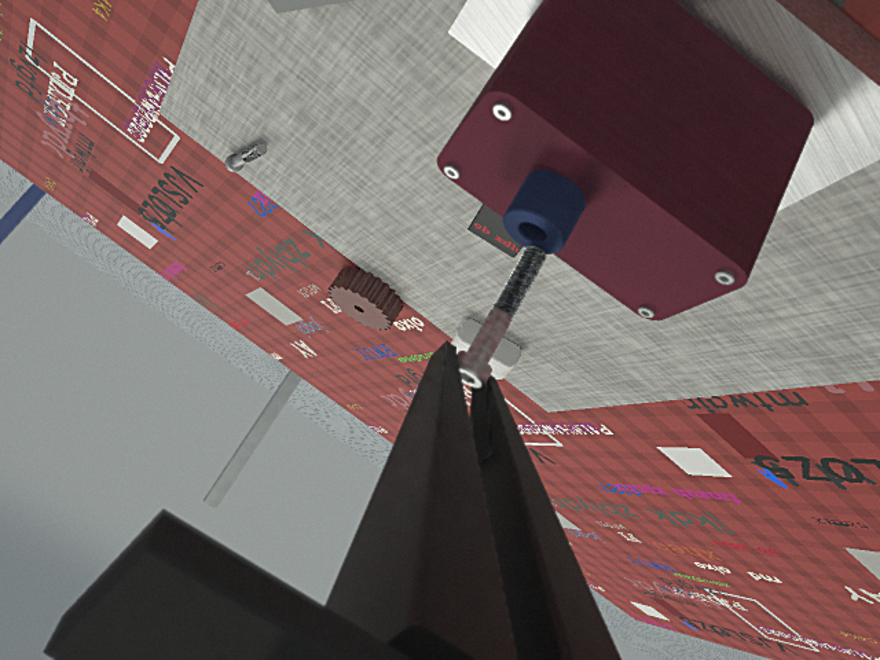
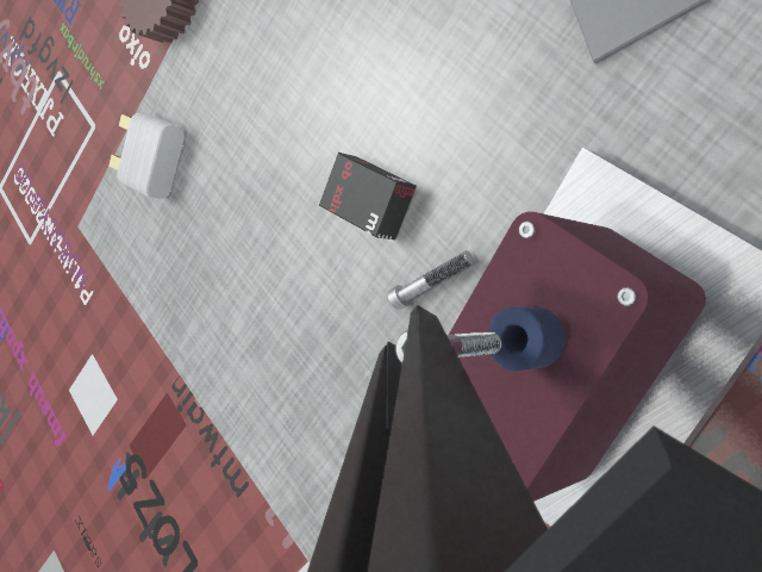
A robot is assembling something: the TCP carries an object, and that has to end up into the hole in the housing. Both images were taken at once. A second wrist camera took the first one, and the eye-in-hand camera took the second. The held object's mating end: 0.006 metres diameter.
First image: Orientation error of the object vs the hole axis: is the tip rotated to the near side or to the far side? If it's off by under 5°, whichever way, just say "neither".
neither
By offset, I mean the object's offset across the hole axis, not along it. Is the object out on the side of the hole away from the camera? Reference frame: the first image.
Yes
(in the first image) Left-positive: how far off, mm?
-3.3 mm
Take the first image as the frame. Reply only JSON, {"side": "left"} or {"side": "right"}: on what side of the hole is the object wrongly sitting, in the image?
{"side": "right"}
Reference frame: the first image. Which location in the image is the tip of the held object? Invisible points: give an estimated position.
x=536, y=252
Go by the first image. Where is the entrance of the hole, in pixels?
x=532, y=233
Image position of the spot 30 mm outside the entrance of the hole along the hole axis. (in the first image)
x=477, y=329
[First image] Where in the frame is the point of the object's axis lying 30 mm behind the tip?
x=482, y=348
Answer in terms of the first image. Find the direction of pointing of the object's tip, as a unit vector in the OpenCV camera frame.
[0.47, -0.80, 0.38]
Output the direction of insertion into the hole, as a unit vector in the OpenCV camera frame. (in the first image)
[0.47, -0.80, 0.38]
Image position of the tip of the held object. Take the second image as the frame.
x=492, y=343
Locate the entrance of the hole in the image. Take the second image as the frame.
x=514, y=339
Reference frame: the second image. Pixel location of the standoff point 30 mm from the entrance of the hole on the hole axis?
x=455, y=343
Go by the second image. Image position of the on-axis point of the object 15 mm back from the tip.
x=463, y=345
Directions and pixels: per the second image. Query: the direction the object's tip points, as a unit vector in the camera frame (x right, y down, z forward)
[0.59, 0.02, 0.81]
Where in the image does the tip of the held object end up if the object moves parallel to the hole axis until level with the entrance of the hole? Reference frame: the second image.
x=494, y=343
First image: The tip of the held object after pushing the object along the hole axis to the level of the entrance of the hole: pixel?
x=538, y=248
